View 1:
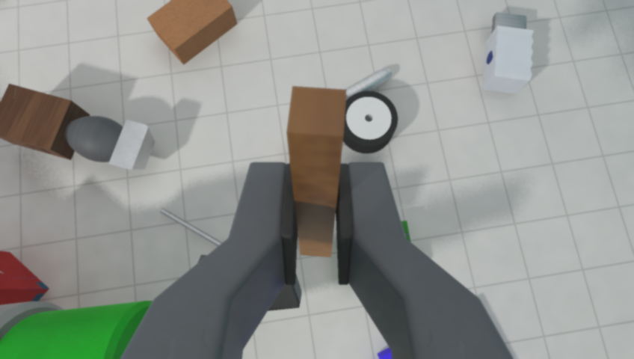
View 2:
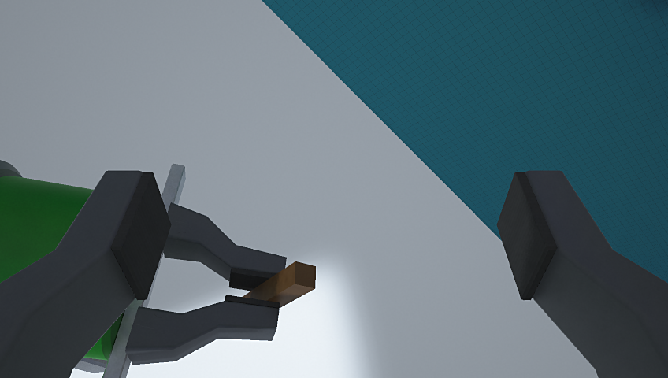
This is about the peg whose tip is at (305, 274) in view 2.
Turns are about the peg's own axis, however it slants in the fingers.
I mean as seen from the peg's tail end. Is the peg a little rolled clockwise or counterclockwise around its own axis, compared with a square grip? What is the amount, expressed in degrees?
Clockwise, 4.7 degrees

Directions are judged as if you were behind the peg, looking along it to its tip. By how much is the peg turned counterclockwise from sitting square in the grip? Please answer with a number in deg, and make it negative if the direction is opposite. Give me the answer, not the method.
-4.7

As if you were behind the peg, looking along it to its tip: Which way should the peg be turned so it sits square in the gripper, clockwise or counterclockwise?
Counterclockwise
